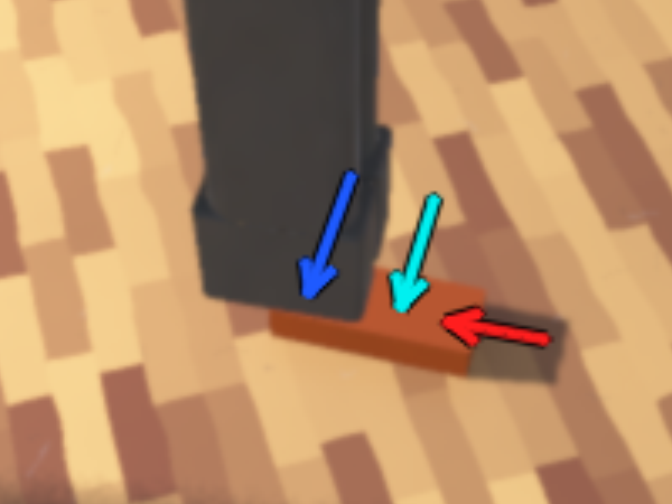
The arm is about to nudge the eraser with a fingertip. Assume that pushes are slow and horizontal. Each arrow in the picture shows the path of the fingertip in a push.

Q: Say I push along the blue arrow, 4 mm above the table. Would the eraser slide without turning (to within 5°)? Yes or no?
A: No

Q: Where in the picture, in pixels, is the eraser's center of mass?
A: (377, 312)
